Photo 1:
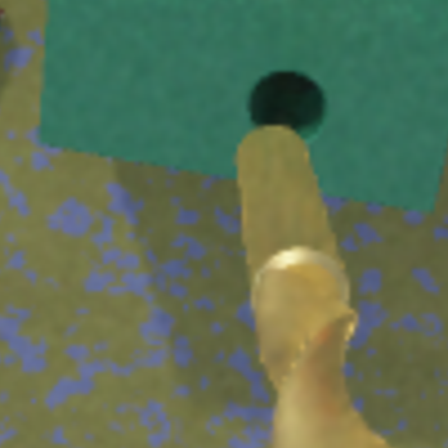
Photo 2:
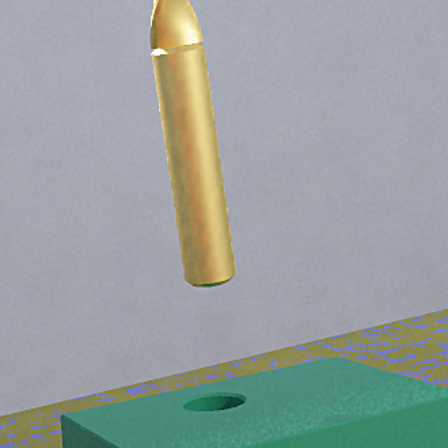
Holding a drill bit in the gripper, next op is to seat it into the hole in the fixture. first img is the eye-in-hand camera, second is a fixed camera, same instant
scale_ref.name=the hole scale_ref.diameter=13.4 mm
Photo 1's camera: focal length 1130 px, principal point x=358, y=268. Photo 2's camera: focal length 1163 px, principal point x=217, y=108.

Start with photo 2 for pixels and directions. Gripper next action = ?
Swing the drill bit's tail end 4° right and 8° farther from the camera, pivoting on its leading end. Move the drill bit 1 mm left. Then slide it straight in.
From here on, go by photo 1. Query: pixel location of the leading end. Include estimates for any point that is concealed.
x=271, y=158
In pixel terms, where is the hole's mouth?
x=287, y=109
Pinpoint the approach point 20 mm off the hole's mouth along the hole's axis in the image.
x=280, y=151
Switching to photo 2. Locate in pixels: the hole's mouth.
x=213, y=401
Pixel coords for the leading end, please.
x=211, y=280
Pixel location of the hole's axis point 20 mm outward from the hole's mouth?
x=206, y=309
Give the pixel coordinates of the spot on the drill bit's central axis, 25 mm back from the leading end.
x=194, y=168
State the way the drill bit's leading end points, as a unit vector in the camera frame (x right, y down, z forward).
[0.14, 0.98, 0.15]
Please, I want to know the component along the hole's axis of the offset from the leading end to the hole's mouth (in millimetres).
26
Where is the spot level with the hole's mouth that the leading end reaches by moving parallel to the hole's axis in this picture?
x=220, y=401
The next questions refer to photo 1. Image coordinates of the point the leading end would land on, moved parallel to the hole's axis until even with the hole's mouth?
x=281, y=102
